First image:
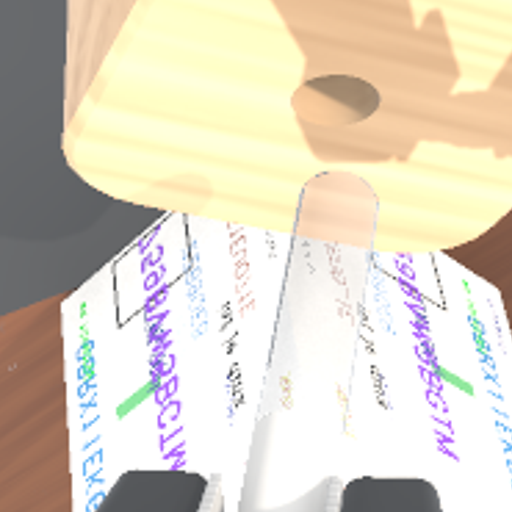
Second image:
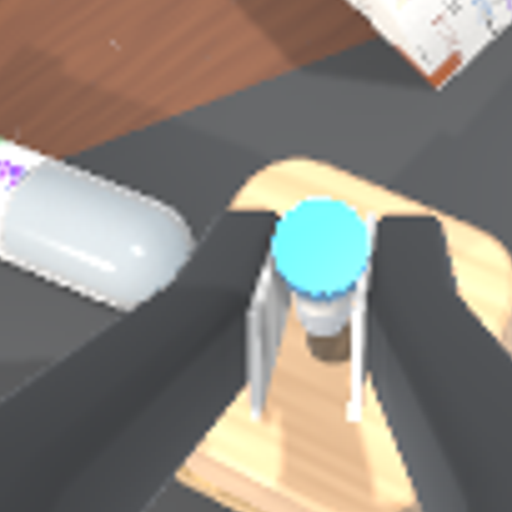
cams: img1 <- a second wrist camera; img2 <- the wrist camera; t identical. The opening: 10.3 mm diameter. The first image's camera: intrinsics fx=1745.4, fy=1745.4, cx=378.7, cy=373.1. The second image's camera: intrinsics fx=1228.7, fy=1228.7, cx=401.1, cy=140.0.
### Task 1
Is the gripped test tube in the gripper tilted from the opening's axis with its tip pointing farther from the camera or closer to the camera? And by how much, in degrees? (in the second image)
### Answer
Farther, 18 degrees

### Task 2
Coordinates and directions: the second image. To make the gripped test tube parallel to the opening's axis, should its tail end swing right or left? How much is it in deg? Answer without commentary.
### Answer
Left, 2 degrees
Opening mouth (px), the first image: (335,100)
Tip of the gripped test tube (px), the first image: (339,197)
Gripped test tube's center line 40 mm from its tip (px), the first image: (290,481)
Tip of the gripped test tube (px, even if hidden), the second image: (324,311)
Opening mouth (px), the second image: (334,337)
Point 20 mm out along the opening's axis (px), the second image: (319,293)
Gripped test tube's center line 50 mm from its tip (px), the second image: (322,270)
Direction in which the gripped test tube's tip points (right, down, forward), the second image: [-0.06, 0.24, 0.97]
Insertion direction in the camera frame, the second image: [0.08, 0.50, 0.86]
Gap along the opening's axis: 13.0 mm
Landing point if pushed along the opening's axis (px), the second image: (334,339)
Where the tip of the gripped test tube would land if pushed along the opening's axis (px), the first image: (336,99)
